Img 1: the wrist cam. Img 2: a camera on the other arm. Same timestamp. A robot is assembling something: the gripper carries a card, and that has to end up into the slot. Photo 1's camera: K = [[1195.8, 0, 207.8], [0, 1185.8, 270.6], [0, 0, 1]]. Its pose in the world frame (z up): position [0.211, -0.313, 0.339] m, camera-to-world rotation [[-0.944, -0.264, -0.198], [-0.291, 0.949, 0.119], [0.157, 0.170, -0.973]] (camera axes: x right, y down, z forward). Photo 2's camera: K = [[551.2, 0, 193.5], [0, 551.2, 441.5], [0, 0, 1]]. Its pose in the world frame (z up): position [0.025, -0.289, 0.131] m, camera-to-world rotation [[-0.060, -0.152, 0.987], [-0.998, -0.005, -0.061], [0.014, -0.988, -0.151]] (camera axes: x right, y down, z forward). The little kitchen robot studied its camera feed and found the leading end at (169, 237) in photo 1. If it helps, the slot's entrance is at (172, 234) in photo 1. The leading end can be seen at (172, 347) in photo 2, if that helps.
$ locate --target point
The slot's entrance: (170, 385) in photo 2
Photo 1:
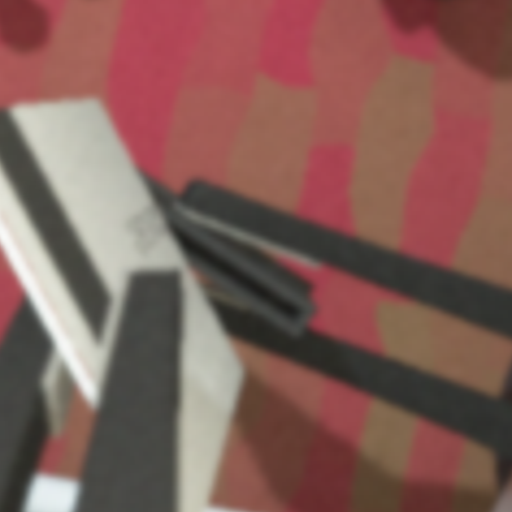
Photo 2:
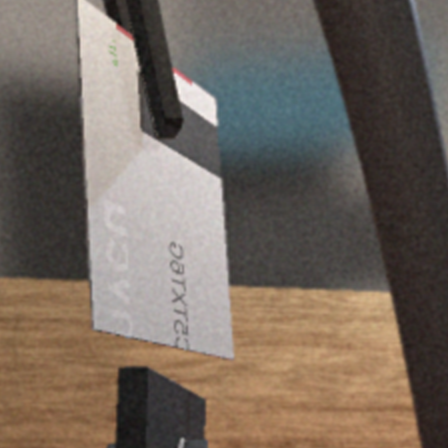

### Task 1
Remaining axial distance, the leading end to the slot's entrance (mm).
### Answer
10.5 mm
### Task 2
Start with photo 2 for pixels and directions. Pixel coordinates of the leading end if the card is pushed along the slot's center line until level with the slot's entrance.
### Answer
(170, 385)
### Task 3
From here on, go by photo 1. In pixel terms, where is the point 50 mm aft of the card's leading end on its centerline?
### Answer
(121, 286)
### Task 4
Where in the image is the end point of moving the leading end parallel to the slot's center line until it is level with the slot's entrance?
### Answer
(171, 233)
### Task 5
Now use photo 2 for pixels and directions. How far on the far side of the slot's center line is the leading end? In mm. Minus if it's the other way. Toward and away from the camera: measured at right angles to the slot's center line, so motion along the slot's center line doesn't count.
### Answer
0.2
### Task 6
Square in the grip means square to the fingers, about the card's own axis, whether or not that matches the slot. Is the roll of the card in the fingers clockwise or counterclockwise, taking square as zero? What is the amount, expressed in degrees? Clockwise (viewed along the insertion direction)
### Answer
Counterclockwise, 24°
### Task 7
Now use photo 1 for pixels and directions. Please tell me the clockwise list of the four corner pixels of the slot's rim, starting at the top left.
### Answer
(49, 143), (303, 311), (295, 323), (41, 155)
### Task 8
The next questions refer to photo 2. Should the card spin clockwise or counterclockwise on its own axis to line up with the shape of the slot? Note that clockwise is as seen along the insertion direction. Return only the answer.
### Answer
Counterclockwise
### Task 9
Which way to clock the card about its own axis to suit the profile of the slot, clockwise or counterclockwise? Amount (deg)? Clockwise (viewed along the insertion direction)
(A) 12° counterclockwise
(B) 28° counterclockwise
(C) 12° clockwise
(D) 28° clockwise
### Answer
B
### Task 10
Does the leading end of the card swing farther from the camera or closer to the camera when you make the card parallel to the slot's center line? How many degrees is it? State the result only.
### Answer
Farther, 3°
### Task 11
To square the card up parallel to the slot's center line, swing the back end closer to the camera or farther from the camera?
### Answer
Closer
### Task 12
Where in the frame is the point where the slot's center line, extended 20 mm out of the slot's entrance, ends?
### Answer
(173, 312)
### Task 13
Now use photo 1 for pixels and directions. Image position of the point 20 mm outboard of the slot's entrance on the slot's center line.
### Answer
(168, 241)
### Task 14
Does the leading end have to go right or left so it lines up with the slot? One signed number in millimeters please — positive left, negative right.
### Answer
-0.2
